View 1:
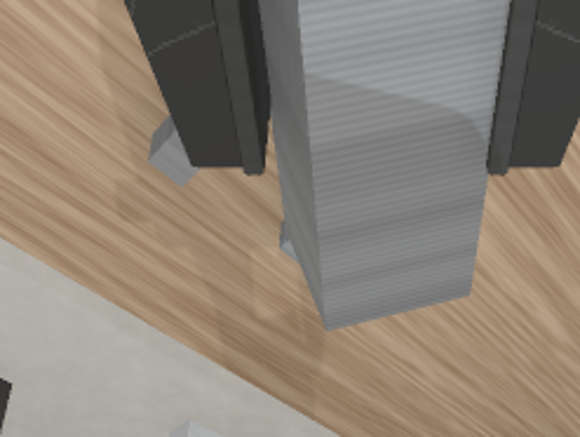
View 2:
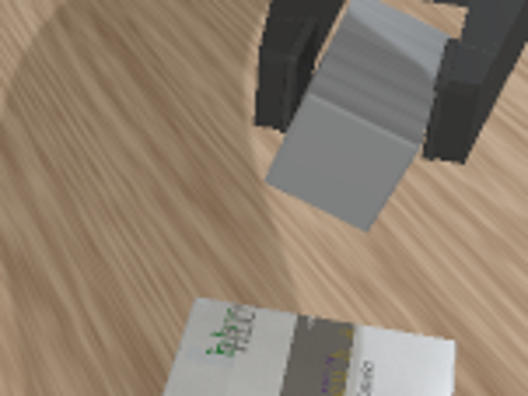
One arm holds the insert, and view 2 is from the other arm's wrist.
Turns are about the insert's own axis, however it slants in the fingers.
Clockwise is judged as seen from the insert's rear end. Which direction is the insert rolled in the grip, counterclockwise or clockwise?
counterclockwise
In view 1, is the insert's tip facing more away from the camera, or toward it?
away
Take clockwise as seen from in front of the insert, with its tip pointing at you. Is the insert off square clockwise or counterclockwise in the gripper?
clockwise
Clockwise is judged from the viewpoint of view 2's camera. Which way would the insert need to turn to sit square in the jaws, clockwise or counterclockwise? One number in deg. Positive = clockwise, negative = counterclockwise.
-18
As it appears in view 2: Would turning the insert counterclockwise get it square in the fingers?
yes
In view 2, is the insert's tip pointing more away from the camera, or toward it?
toward
